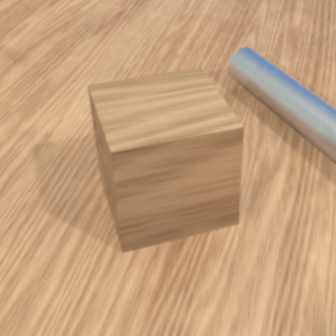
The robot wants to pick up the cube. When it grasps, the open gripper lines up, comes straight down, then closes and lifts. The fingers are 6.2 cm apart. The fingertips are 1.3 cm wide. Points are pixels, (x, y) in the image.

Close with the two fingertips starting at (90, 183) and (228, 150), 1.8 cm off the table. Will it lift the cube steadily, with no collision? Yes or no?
Yes
